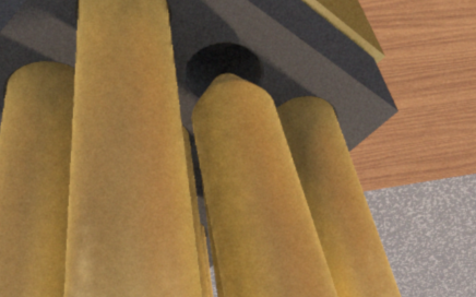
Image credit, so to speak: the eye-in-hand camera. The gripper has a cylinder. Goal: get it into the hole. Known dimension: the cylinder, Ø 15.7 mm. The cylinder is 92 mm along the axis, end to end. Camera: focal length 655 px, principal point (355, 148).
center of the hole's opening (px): (223, 75)
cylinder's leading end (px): (226, 85)
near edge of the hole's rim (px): (217, 44)
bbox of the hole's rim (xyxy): [184, 44, 261, 104]
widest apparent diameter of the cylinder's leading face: 30 px
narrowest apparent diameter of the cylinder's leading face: 24 px
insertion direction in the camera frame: [-0.26, -0.69, 0.67]
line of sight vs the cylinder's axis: 37.8°
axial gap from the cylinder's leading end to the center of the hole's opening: 6.9 mm
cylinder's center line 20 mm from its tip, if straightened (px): (240, 156)
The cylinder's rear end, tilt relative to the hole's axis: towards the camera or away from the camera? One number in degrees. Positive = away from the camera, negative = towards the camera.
-1.6
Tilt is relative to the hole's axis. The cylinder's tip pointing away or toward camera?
away
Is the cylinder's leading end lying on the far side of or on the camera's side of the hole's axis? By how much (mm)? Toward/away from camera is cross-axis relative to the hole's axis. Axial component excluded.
2.8 mm to the camera's side
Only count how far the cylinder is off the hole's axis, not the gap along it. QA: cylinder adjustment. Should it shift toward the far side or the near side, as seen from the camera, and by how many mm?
Far side, 2.8 mm
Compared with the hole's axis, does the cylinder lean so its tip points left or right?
left
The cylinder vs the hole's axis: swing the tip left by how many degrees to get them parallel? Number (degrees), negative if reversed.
-1.9
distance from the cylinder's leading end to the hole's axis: 2.8 mm
